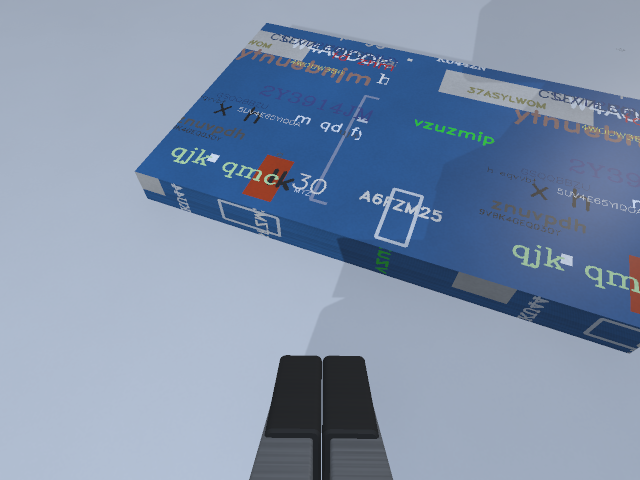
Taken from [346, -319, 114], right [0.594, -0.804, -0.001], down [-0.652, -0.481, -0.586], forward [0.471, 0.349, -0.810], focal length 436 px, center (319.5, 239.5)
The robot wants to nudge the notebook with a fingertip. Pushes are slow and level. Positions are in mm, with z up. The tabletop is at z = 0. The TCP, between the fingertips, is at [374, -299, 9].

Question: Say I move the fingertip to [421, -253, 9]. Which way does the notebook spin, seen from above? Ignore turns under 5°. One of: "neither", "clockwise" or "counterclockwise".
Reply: clockwise

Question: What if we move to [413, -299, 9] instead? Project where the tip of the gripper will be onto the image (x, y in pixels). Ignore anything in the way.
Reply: [402, 269]
